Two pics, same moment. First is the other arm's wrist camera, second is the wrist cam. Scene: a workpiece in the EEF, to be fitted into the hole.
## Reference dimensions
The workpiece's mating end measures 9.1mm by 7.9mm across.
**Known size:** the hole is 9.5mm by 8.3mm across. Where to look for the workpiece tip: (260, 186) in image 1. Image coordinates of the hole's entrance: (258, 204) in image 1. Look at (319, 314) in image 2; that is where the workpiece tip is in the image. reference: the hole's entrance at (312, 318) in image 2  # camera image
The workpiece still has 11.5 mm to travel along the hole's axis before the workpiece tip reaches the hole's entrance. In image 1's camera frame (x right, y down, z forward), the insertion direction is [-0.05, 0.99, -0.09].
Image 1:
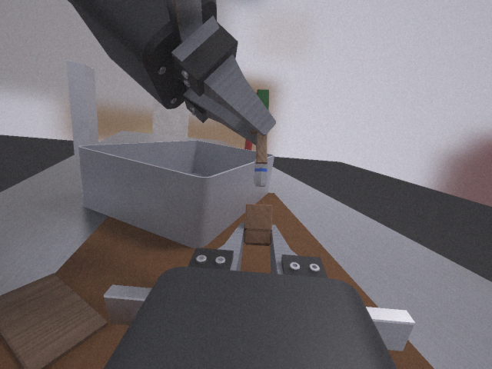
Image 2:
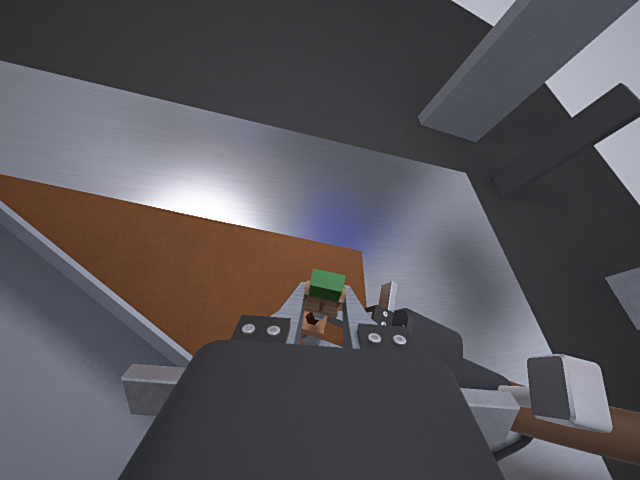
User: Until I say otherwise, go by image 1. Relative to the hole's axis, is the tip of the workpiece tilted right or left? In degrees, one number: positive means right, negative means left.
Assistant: +1

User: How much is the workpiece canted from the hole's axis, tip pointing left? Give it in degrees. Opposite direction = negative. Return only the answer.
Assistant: -1

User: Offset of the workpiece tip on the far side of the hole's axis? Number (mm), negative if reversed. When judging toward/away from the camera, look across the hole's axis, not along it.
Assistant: -4

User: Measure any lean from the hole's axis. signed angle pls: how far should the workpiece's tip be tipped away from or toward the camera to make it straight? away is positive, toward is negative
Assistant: -2°

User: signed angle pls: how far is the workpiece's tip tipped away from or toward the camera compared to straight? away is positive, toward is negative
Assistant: +2°
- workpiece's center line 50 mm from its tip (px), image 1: (262, 109)
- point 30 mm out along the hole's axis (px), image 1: (260, 159)
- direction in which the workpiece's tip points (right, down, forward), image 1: [-0.03, 1.00, -0.07]
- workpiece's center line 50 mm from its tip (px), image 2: (325, 287)
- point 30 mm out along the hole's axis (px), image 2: (313, 303)
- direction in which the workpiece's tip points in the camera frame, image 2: [-0.07, 0.47, 0.88]
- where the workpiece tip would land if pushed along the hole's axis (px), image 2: (319, 319)
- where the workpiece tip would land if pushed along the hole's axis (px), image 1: (259, 204)

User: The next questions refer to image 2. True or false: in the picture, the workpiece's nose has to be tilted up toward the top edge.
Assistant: False

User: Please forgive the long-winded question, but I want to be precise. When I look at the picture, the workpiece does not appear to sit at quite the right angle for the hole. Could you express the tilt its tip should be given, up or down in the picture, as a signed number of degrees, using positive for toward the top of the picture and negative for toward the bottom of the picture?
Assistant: -2°
